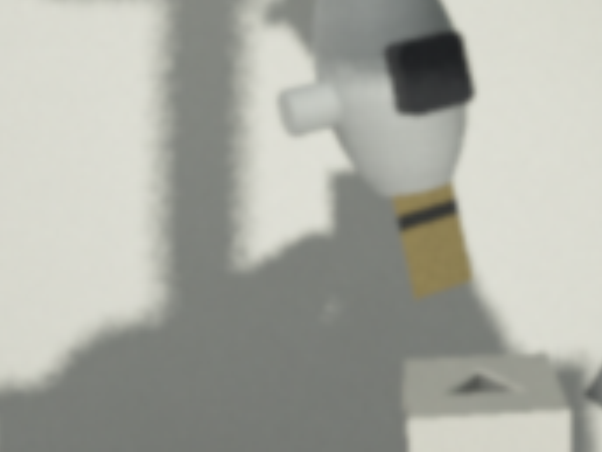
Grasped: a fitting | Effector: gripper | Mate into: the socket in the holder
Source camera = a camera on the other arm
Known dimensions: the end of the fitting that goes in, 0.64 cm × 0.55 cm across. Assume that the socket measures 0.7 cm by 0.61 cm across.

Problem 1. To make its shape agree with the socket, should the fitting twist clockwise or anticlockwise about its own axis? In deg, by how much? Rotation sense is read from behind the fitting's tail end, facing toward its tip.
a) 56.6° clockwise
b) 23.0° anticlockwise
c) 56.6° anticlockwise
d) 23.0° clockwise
d
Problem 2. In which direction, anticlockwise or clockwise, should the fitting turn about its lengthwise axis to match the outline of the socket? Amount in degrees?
clockwise, 23.0°
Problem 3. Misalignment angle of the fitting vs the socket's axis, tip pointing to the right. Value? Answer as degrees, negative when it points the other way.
10.6
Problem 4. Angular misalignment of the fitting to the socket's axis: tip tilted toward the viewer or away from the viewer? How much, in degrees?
toward, 2.5°
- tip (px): [436, 287]
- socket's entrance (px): [482, 383]
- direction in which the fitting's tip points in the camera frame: [0.21, 0.98, 0.04]
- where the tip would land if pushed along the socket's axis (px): [439, 387]
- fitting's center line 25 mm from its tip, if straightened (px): [429, 28]
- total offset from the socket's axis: 4 mm
